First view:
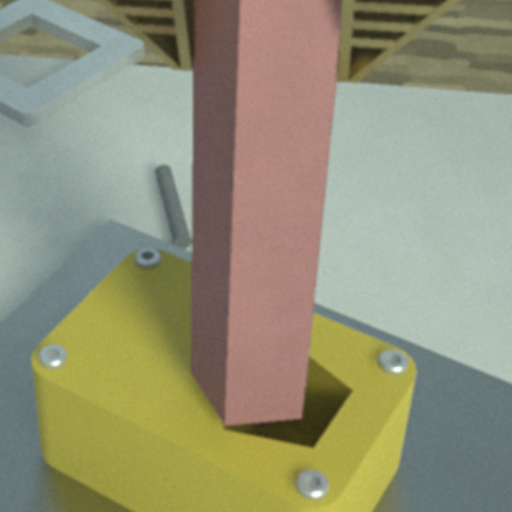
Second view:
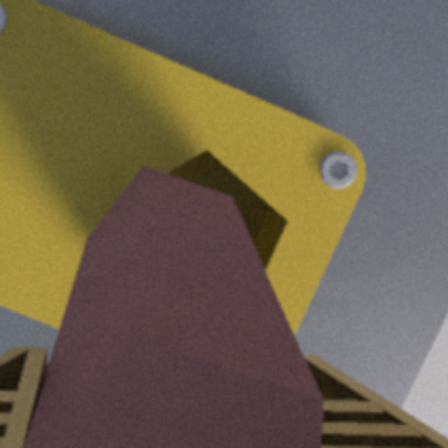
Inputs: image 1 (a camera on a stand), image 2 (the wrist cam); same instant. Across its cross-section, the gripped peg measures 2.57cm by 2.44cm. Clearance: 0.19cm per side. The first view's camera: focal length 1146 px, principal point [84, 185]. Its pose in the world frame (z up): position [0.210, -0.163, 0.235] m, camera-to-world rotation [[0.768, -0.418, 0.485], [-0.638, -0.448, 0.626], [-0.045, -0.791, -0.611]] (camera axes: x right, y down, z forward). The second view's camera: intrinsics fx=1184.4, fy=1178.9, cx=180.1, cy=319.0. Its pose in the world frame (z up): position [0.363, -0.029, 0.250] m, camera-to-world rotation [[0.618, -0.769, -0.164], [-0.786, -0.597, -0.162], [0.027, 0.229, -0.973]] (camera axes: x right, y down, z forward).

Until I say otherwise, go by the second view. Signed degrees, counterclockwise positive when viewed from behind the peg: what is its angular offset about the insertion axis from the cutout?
+21

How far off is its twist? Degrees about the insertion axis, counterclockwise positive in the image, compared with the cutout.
+21
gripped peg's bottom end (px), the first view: [253, 381]
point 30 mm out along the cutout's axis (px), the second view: [206, 274]
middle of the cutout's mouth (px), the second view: [198, 241]
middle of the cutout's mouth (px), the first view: [278, 393]
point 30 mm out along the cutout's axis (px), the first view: [287, 289]

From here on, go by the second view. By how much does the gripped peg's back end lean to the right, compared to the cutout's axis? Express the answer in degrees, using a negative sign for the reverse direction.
0

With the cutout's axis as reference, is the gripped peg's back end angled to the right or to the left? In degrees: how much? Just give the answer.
0°
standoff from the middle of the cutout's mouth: 2 mm

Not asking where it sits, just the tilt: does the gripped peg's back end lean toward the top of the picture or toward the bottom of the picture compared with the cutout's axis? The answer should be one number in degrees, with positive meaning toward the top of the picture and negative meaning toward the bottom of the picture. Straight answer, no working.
-1
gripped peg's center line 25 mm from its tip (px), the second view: [167, 271]
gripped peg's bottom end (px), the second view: [166, 241]
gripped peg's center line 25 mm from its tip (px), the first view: [258, 297]
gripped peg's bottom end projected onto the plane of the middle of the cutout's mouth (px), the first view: [252, 388]
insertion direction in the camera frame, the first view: [0.04, 0.79, 0.61]
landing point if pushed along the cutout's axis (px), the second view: [165, 239]

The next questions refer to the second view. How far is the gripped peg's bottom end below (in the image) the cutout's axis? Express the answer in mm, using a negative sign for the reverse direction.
0

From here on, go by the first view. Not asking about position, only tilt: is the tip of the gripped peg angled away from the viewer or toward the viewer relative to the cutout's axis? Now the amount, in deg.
away, 1°
